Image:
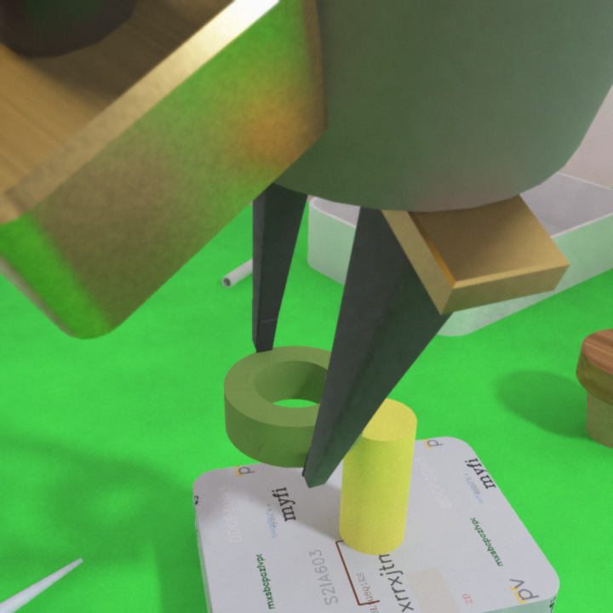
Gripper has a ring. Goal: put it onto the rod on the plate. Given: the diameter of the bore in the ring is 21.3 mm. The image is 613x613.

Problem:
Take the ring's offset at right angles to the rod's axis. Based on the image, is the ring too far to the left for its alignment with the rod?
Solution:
Yes

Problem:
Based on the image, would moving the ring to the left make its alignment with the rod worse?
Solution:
Yes

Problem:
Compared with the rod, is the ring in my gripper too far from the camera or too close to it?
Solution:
It's too close to the camera.

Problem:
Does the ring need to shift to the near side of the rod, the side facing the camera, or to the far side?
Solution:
far

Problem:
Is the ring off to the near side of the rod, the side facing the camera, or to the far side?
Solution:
near
